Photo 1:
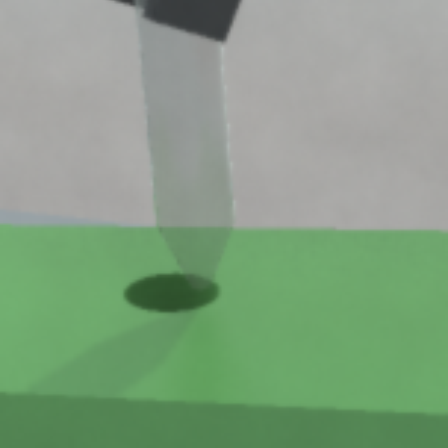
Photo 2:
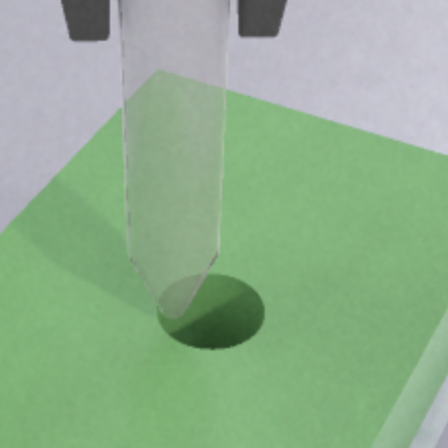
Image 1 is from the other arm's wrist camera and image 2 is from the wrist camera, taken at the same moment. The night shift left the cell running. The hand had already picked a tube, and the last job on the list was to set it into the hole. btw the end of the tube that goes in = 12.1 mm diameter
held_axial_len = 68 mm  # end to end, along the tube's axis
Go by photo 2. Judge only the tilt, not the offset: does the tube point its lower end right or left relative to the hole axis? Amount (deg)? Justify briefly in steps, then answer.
Lower end at [172, 311]
30 mm back along its center line: [173, 117]
If it were straight, that would be at [177, 124]
The difference has a component of 4.0 px left
At about 8.55 px/mm, that's 4.0 / 8.55 = 0.5 mm
Its upper end leans asin(0.5 / 30) = 1° that way, so its lower end points right
So: 1 deg right

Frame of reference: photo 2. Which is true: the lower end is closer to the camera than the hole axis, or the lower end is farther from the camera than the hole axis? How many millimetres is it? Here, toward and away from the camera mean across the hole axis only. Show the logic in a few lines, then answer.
Photo 2: lower end at [172, 311], hole at [210, 310]
Photo 1: lower end at [201, 285], hole at [171, 292]
Let g be the gap along the axis, d the offset away from photo 2's camera, and s the offset to the right in photo 2
s ≈ -5.3 mm
In photo 2 it looks -0.4 mm out along the axis: 0.72 g + 0.69 d + 0.02 s = -0.4
In photo 1 it looks 0.8 mm out along the axis: 0.92 g - 0.11 d + 0.38 s = 0.8
Solving: g = 2.7 mm, d = -3.2 mm
So: 3.2 mm closer

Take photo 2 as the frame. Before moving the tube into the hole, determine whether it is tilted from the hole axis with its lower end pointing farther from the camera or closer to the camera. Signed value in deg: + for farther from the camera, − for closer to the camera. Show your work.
If it were straight, the tube would be seen about 46° from end-on
It's seen about 48° from end-on
Its upper end leans 48 - 46 = 2° farther from the camera, so its lower end points closer to the camera
So: -2
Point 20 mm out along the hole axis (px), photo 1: [165, 174]
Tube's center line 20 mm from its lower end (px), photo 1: [190, 166]
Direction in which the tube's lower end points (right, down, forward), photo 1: [0.12, 0.95, 0.30]
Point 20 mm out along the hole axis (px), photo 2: [217, 196]
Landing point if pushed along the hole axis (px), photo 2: [172, 325]
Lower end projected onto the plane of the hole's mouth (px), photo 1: [201, 301]

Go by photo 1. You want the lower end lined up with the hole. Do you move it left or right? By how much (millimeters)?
4.7 mm left

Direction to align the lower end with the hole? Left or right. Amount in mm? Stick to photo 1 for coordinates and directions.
4.7 mm left
